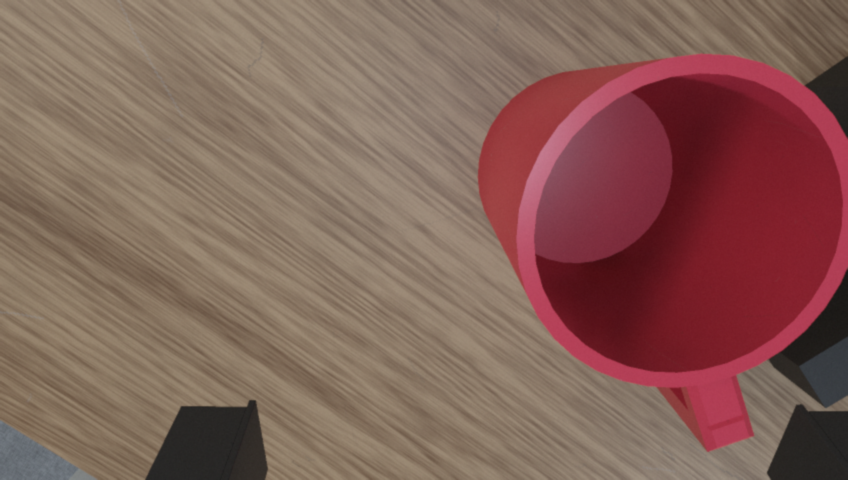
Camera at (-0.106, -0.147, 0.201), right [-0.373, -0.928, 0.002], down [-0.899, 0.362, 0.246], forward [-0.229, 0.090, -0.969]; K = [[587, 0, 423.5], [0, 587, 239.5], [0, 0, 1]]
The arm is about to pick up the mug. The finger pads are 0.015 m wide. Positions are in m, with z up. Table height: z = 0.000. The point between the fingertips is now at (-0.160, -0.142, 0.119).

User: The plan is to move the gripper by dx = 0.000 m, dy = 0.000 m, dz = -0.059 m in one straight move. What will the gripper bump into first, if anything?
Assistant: The mug

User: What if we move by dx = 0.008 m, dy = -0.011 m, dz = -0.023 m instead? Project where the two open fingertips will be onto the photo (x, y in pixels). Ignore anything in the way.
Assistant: (327, 314) and (754, 318)

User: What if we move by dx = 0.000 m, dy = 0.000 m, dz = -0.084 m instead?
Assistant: (338, 273) and (612, 275)

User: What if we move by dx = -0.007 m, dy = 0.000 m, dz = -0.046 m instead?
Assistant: (327, 348) and (672, 351)

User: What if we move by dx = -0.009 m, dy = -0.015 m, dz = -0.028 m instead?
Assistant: (385, 367) and (781, 370)

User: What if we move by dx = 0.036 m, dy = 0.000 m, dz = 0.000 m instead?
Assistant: (152, 227) and (721, 232)
